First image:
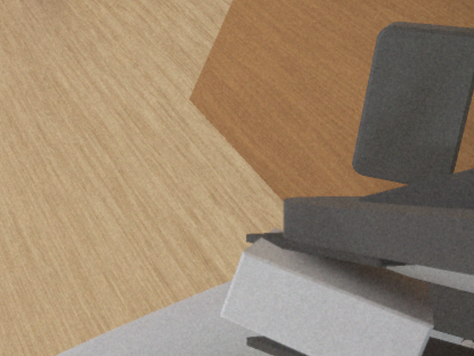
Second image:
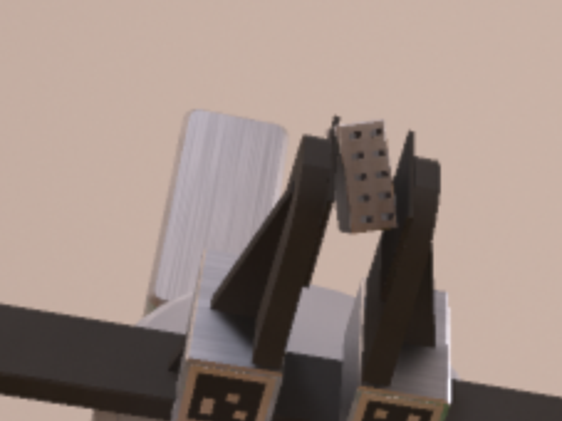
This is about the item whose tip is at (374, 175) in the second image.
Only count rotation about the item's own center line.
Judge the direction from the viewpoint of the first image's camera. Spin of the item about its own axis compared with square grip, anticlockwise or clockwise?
clockwise
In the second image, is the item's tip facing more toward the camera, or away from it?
toward
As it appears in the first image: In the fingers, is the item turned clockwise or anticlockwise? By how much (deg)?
18.6° clockwise
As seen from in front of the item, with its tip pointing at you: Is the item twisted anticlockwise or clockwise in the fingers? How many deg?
18.6° anticlockwise
